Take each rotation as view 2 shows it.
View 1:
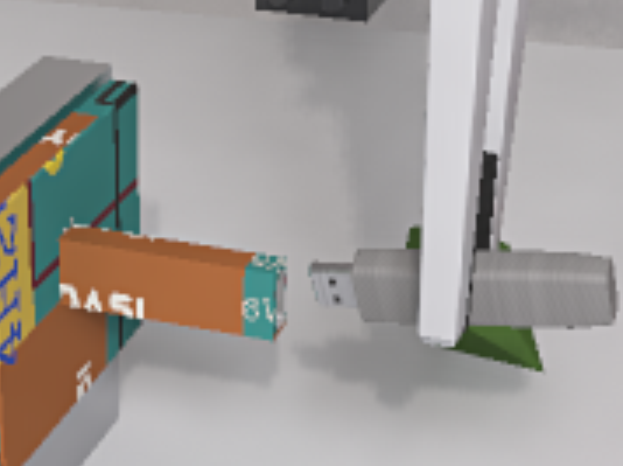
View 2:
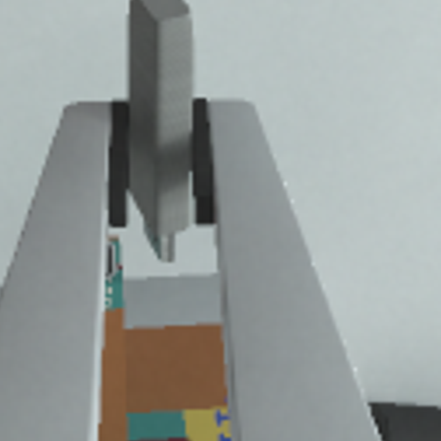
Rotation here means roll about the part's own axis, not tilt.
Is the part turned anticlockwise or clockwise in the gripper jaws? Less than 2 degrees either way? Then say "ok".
Anticlockwise
